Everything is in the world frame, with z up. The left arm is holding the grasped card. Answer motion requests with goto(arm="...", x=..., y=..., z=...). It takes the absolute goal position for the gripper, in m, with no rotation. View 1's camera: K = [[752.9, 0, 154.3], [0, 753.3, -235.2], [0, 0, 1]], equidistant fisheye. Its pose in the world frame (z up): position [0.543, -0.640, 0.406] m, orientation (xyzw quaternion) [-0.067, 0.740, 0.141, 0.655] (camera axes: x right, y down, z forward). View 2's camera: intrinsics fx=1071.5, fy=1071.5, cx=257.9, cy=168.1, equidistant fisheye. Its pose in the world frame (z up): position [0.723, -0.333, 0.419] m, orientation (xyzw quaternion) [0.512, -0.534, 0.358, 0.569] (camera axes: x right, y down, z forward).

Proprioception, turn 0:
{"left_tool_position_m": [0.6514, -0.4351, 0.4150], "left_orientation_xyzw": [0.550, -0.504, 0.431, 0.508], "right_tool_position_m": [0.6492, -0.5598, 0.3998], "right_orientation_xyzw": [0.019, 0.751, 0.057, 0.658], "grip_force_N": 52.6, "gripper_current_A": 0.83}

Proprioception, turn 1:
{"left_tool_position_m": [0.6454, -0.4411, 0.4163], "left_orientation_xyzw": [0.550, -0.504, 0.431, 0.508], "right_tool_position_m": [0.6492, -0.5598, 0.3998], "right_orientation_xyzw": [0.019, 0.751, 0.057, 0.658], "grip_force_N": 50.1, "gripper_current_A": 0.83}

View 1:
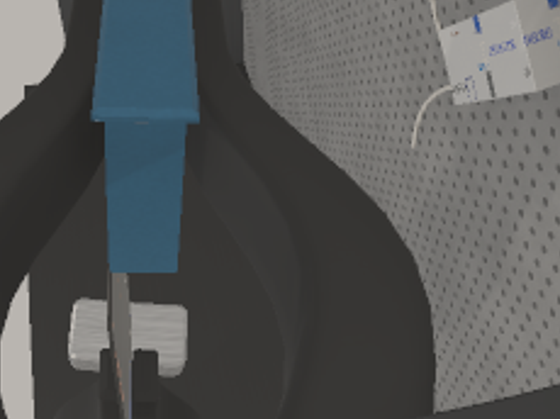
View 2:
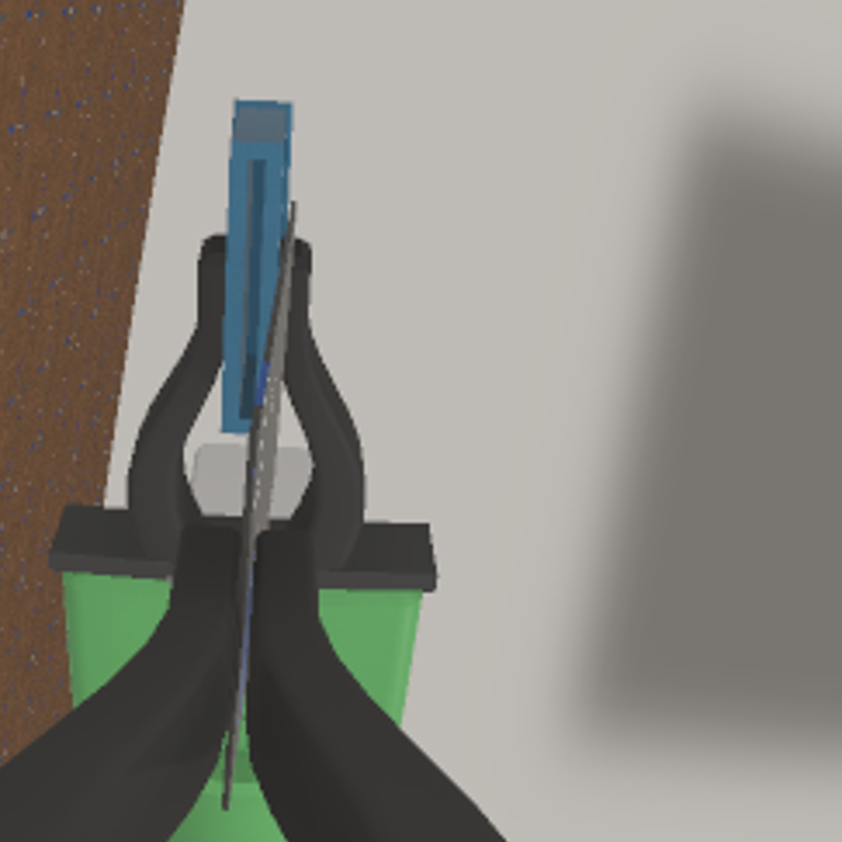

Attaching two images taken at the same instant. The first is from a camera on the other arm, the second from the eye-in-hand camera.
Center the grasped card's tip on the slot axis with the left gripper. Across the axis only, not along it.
goto(arm="left", x=0.6441, y=-0.4404, z=0.4096)

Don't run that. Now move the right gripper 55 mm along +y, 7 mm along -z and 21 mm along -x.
goto(arm="right", x=0.6282, y=-0.5048, z=0.3928)
